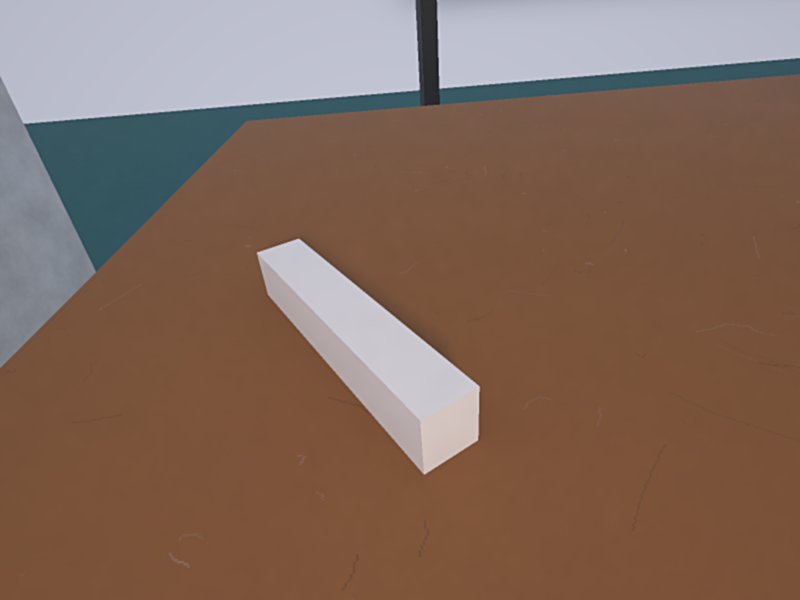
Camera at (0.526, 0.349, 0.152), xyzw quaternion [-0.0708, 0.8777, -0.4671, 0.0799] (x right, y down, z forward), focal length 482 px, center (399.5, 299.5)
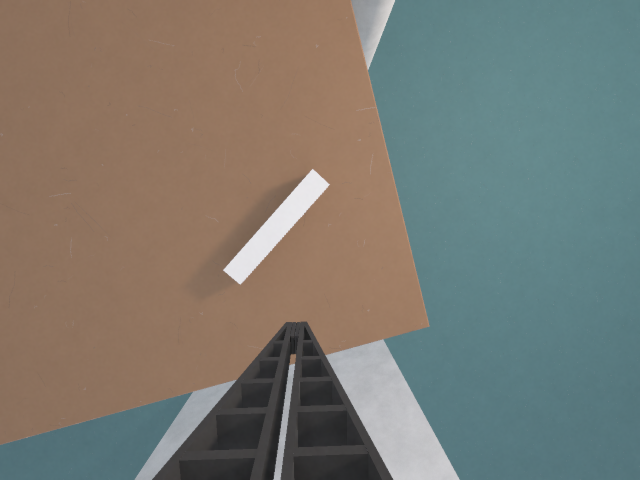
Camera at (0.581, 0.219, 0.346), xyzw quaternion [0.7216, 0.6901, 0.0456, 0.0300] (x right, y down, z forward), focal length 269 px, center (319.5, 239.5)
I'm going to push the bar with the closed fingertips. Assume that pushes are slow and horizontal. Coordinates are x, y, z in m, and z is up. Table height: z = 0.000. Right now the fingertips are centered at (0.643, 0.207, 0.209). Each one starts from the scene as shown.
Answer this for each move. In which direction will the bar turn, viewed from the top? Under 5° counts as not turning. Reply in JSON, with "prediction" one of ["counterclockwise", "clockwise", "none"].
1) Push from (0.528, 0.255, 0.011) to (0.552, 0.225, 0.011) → {"prediction": "none"}
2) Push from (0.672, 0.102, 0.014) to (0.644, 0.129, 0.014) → {"prediction": "none"}
